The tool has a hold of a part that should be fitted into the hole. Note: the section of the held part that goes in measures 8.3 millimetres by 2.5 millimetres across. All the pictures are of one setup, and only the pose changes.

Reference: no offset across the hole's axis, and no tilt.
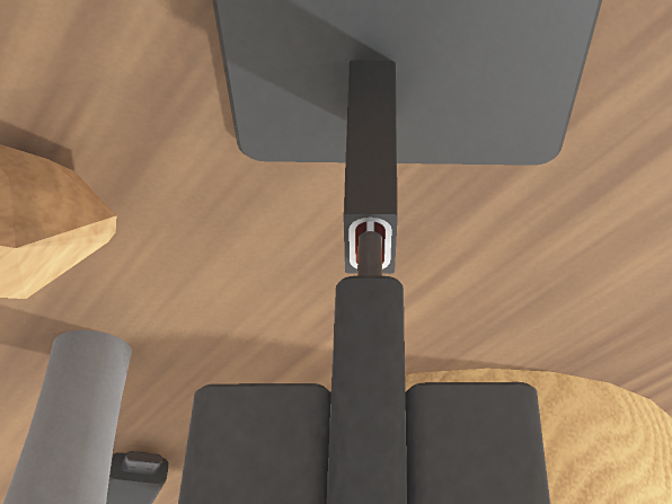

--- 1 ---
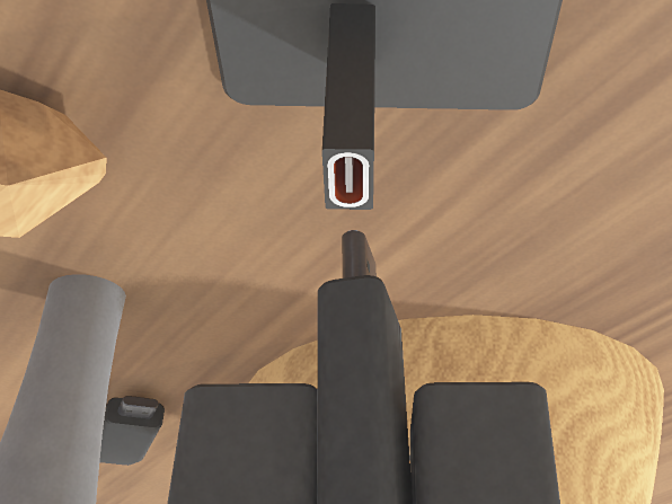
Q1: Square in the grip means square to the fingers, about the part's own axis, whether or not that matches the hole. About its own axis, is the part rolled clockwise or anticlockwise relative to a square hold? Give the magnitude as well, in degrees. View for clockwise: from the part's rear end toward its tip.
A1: anticlockwise, 11.6°
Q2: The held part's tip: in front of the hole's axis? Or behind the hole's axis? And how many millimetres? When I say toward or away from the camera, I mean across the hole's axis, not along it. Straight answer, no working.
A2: behind, 1 mm
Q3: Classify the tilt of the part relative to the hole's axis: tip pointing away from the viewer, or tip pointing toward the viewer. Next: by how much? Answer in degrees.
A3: away, 0.3°
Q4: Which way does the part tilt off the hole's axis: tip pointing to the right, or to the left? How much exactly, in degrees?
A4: left, 2.7°
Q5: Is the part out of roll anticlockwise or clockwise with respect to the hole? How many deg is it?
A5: anticlockwise, 11.6°
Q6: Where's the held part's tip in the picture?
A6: (359, 249)
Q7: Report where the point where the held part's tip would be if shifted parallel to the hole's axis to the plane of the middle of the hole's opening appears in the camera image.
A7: (360, 184)
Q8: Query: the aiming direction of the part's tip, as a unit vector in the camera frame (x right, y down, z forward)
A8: [-0.08, -0.79, 0.60]
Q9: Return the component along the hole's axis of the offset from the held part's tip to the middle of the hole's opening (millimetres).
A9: 9 mm
